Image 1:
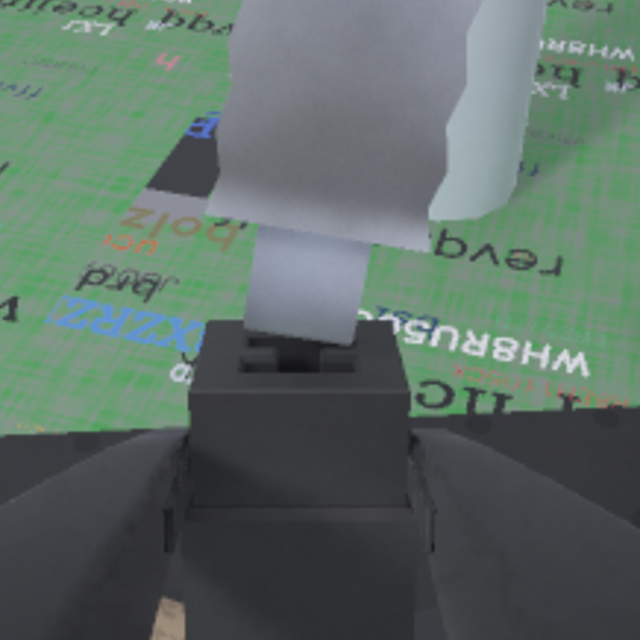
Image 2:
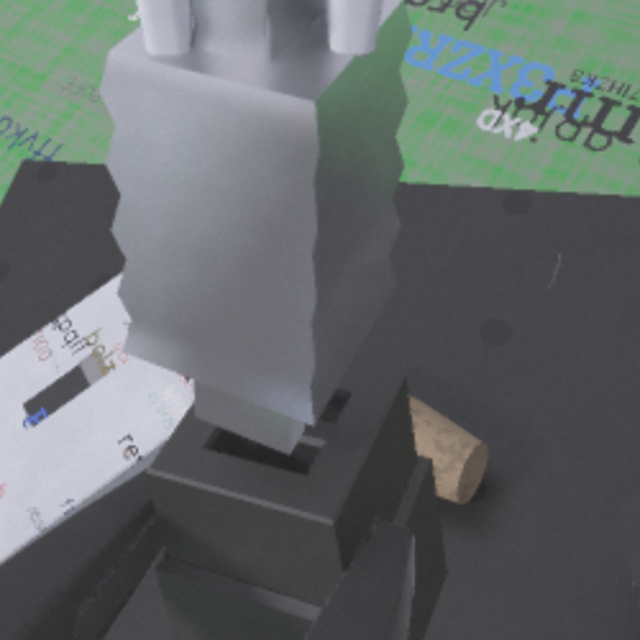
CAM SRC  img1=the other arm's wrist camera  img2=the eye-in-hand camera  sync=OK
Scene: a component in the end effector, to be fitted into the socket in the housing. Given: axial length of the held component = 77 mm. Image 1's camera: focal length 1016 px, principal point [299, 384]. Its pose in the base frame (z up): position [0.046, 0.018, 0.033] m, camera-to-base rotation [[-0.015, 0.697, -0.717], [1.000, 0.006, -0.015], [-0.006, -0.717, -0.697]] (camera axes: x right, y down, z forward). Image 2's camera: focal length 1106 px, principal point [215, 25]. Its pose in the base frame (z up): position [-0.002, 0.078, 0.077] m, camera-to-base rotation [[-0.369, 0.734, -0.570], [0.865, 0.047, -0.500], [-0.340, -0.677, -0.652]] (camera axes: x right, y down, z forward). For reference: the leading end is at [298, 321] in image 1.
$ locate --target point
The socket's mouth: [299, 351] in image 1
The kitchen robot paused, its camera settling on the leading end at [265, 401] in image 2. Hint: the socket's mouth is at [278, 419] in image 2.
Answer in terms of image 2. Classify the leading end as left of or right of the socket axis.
left

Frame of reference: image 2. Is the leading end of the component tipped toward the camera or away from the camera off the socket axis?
away

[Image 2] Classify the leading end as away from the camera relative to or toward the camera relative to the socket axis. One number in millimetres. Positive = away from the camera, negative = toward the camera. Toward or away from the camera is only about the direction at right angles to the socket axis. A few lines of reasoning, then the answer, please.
Image 2: leading end at [265, 401], socket at [278, 419]
Image 1: leading end at [298, 321], socket at [299, 351]
Let g be the gap along the axis, d the offset away from image 2's camera, and s the offset to the right in image 2
s ≈ -1.2 mm
In image 2 it looks 2.4 mm out along the axis: 0.73 g + 0.68 d = 2.4
In image 1 it looks 3.8 mm out along the axis: 0.94 g + 0.29 d + 0.19 s = 3.8
Solving: g = 4.8 mm, d = -1.6 mm
Answer: -1.6

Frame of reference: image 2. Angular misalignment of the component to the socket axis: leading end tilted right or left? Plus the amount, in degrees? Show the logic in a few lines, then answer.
Leading end at [265, 401]
50 mm back along its center line: [262, 56]
If it were straight, that would be at [191, 47]
The difference has a component of 66.5 px right
At about 9.33 px/mm, that's 66.5 / 9.33 = 7.1 mm
Its back end leans asin(7.1 / 50) = 8° that way, so its leading end points left
Answer: 8° left
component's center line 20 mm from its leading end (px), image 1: [326, 159]
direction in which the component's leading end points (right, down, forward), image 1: [-0.17, 0.92, 0.37]
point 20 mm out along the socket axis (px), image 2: [253, 294]
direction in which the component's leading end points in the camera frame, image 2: [0.03, 0.89, 0.46]
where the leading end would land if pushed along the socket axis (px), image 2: [271, 430]
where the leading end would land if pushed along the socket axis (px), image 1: [298, 356]
